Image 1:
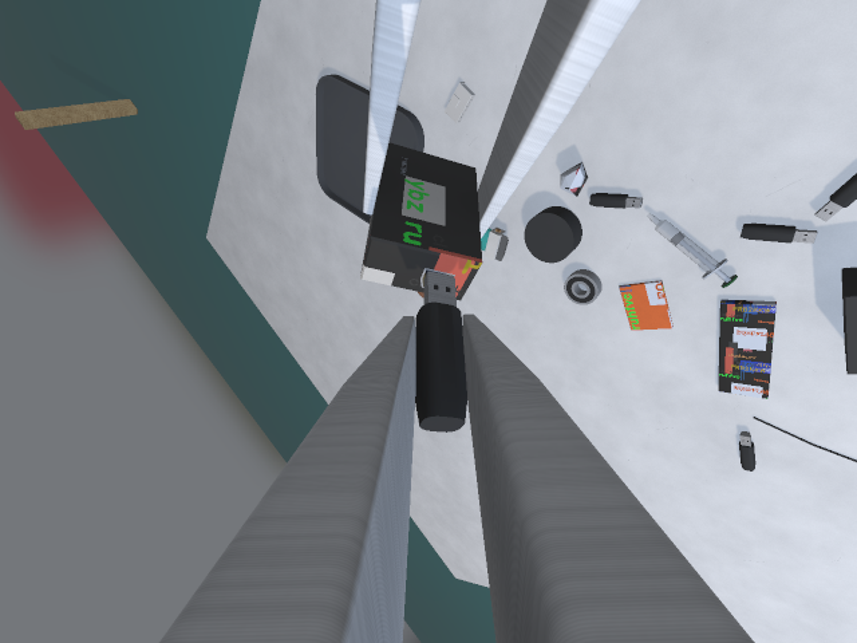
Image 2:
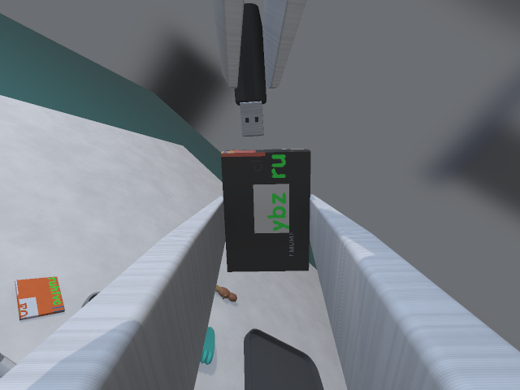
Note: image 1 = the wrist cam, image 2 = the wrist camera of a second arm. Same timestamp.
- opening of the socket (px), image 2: [251, 150]
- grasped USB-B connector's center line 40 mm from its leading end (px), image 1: [441, 411]
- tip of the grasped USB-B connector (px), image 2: [253, 136]
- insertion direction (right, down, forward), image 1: [0.02, -0.80, 0.60]
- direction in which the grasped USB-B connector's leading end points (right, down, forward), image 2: [0.06, 0.98, 0.20]
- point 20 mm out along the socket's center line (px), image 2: [250, 99]
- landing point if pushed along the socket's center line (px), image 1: [437, 267]
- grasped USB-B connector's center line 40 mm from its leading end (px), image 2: [245, 20]
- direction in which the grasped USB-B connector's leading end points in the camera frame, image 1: [-0.02, -0.81, 0.59]
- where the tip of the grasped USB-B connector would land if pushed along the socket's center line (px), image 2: [254, 150]
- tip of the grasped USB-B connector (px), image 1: [437, 281]
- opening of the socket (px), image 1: [435, 280]
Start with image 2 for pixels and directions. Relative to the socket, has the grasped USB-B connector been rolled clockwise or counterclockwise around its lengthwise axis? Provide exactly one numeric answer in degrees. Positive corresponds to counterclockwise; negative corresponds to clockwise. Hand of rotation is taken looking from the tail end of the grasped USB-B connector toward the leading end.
-1
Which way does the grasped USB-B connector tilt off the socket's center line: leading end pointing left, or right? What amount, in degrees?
right, 2°
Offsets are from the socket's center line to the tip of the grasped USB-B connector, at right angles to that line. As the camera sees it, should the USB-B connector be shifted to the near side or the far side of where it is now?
the far side
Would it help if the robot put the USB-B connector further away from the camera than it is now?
Yes
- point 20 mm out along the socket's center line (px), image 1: [434, 334]
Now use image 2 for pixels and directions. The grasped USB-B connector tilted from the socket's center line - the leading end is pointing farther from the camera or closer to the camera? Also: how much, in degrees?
0°
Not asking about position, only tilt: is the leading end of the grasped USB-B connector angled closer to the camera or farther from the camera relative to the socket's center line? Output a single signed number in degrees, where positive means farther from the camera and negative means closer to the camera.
0
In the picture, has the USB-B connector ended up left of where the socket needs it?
No
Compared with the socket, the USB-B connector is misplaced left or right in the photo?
Right
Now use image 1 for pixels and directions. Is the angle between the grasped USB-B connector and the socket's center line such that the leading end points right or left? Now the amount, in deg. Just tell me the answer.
left, 2°
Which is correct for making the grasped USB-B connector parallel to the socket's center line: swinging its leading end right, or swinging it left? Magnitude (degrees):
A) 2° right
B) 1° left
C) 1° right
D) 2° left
A
